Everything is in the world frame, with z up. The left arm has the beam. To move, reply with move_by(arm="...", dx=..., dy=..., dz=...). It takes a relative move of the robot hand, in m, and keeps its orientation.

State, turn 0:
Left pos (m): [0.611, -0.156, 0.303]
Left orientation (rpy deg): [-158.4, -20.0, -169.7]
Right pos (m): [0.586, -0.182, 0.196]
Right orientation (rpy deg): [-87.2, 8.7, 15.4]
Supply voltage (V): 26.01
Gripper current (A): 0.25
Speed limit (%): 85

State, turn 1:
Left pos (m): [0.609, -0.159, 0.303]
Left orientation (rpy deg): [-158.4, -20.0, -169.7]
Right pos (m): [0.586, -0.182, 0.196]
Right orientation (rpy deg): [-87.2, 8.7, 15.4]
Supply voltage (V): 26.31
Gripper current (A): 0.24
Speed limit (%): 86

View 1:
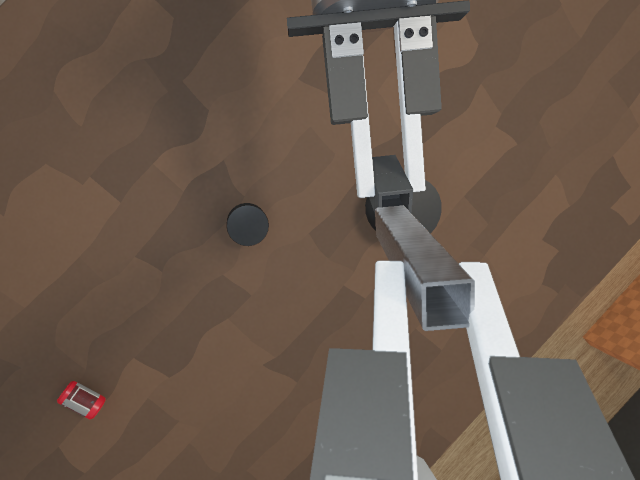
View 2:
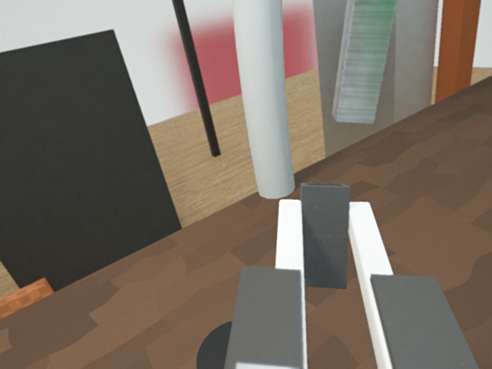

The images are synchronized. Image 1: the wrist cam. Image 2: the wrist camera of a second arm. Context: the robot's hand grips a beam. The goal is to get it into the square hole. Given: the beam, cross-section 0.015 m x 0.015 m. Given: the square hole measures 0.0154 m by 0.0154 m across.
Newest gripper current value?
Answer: 0.24 A

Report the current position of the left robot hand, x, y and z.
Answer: [0.609, -0.159, 0.303]

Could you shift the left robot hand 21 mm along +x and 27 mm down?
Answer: move_by(arm="left", dx=0.021, dy=0.000, dz=-0.027)
